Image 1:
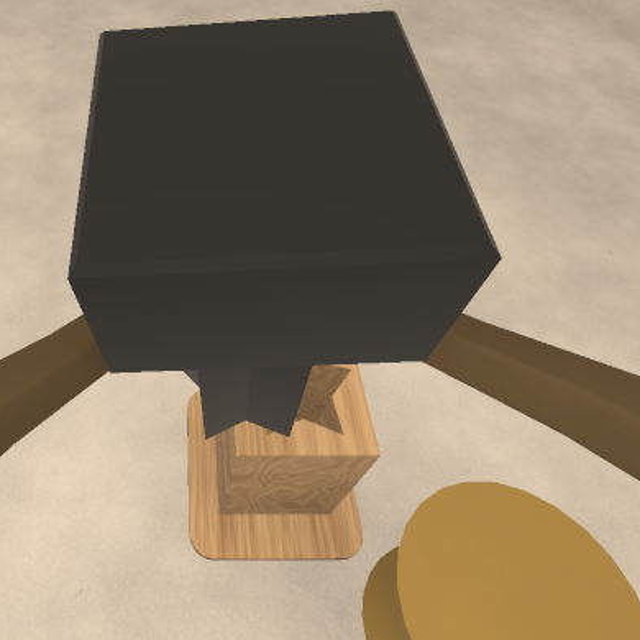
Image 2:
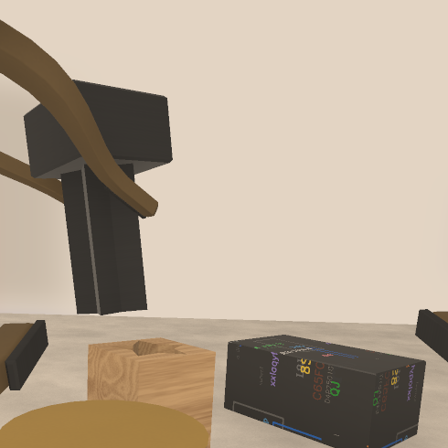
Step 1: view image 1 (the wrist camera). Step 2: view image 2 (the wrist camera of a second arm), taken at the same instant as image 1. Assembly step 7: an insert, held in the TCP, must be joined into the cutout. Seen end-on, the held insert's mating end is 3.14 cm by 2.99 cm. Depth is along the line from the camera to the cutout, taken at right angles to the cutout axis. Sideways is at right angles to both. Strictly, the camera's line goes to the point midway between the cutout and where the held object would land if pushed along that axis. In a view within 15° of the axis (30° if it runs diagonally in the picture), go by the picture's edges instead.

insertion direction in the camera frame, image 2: [-0.04, 0.99, 0.15]
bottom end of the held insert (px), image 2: (116, 310)
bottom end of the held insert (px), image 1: (242, 384)
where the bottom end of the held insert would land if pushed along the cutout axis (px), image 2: (115, 342)

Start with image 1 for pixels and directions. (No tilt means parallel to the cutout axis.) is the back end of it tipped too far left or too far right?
left
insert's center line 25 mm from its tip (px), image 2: (109, 251)
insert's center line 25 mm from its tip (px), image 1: (245, 338)
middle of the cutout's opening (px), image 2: (151, 348)

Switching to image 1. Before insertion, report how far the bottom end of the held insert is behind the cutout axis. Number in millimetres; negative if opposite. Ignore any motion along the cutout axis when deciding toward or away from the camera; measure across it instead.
-12.8

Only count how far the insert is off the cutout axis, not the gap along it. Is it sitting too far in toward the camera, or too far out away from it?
Too far in toward the camera
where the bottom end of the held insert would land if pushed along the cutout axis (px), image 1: (236, 408)
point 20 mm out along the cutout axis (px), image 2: (153, 299)
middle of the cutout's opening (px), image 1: (297, 386)
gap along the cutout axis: 13.8 mm

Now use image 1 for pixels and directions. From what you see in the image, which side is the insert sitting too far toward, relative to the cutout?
The left

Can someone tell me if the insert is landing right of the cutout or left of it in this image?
It's landing left of it.

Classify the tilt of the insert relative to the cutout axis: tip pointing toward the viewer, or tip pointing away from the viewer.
away
